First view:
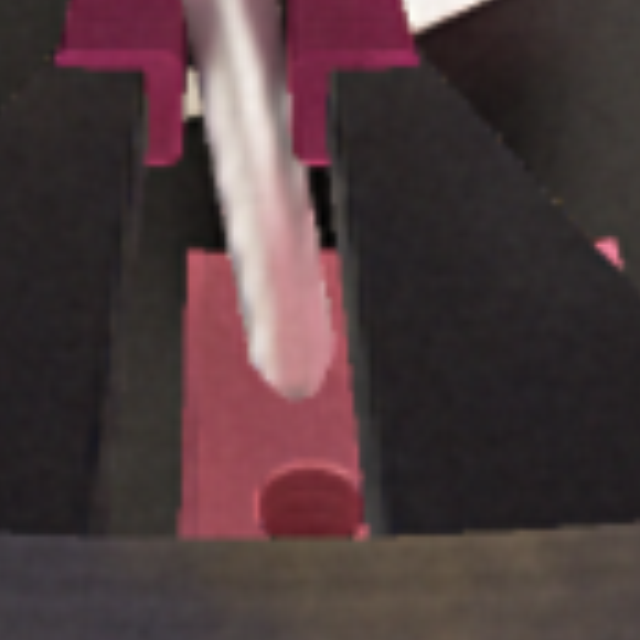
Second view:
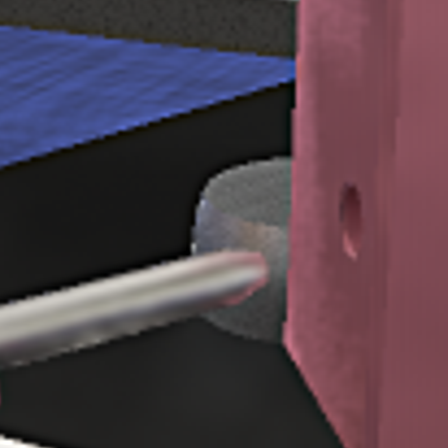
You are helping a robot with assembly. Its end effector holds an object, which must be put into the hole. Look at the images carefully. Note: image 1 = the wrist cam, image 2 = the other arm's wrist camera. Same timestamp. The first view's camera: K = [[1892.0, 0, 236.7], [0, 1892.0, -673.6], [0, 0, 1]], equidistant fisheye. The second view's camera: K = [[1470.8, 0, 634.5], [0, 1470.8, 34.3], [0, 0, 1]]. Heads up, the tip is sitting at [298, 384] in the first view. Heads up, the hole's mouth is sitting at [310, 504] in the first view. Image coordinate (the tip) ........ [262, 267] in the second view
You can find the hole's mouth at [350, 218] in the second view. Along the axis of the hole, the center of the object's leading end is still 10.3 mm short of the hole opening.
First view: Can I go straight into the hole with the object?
No. Swing the object's back end 8 deg to the right and 7 deg toward the viewer, pivoting on its tip. Shift the object 1.3 mm to the right and 4.5 mm toward the viewer. Then push it straight in.
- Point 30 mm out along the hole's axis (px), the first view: [321, 261]
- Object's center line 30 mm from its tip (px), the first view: [244, 80]
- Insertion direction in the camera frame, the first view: [0.00, 0.94, 0.34]
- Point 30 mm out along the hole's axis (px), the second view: [75, 240]
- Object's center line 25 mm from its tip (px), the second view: [30, 329]
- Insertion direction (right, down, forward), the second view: [0.89, -0.02, 0.46]
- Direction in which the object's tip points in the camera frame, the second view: [0.82, -0.17, 0.54]
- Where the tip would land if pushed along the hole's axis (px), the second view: [351, 259]
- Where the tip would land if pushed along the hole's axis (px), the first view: [295, 459]

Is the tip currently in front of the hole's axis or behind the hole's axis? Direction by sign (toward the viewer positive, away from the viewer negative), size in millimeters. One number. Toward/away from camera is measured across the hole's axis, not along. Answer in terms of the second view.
-0.7

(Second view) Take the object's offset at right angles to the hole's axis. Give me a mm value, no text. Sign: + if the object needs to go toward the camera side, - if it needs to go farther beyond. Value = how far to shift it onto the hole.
0.7
